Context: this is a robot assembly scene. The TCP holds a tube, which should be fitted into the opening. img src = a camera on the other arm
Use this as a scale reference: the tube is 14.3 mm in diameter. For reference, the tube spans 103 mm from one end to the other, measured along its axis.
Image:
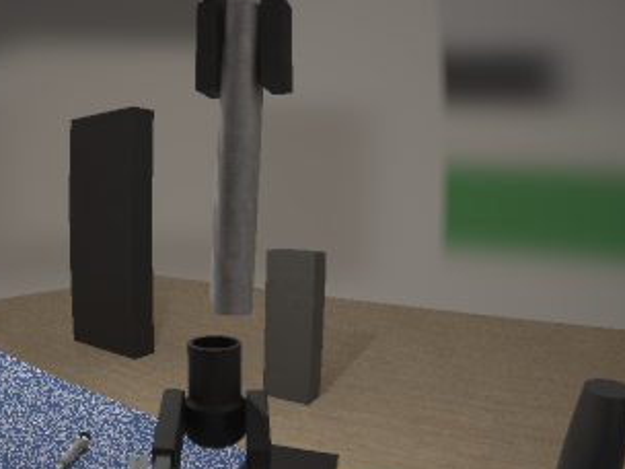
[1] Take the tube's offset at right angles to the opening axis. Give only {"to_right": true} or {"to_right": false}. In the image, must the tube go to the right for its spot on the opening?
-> {"to_right": false}
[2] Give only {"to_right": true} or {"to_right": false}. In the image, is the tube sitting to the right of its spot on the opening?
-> {"to_right": true}
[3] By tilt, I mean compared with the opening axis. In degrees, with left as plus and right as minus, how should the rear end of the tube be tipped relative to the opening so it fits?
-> +2.6°
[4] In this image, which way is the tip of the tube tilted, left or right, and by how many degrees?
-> Left, 2.6 degrees
